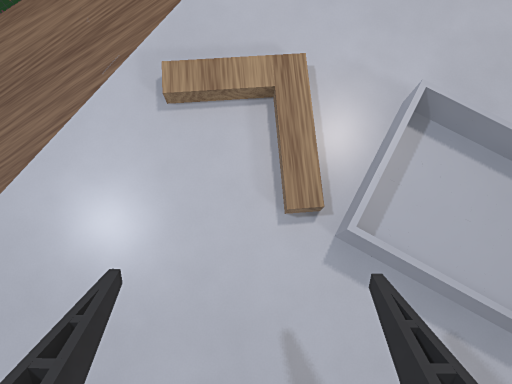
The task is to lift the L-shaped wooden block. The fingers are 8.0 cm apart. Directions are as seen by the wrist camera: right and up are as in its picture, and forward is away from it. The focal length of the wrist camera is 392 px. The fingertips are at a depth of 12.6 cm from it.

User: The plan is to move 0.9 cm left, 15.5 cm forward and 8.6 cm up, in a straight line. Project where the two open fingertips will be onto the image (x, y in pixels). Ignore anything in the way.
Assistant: (182, 108) and (294, 111)

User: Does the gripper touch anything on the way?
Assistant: Yes.

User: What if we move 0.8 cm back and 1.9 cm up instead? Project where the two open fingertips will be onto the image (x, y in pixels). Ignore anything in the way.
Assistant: (112, 216) and (377, 222)

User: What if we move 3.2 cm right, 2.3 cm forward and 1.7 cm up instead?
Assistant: (225, 218) and (434, 222)
